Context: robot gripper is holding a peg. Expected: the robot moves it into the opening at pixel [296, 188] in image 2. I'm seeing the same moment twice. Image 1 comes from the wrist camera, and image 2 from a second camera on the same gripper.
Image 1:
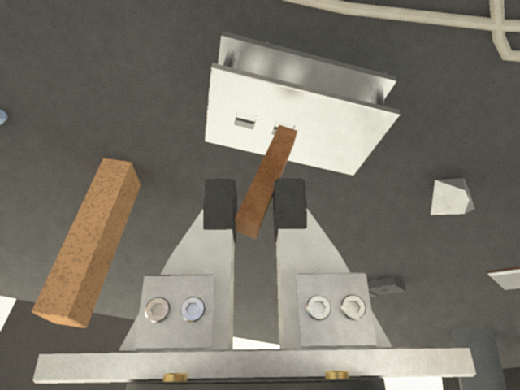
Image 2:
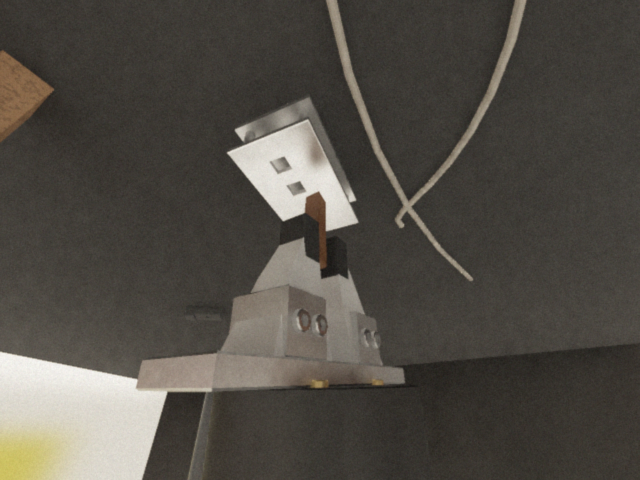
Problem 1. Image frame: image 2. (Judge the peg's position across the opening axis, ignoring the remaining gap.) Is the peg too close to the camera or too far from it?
Too close
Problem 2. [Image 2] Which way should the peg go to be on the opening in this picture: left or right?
left
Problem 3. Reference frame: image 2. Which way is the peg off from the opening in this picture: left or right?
right
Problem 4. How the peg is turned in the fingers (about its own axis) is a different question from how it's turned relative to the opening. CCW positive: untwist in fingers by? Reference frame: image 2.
+7°
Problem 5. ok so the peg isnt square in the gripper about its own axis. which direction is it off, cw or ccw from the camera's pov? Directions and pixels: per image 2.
cw
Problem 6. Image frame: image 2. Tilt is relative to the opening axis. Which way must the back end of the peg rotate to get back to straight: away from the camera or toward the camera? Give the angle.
Away from the camera, 13°
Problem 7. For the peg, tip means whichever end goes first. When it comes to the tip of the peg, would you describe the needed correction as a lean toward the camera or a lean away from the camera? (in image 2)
Toward
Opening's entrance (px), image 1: x=283, y=129
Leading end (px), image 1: x=286, y=134
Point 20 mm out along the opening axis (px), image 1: x=278, y=169
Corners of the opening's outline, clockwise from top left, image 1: x=276, y=120, x=295, y=125, x=290, y=138, x=271, y=133
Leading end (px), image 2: x=316, y=199
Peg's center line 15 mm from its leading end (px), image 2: x=315, y=218
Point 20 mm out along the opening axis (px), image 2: x=294, y=218
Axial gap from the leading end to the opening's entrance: 12.5 mm
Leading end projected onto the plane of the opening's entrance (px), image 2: x=316, y=181
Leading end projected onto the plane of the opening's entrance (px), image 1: x=289, y=110
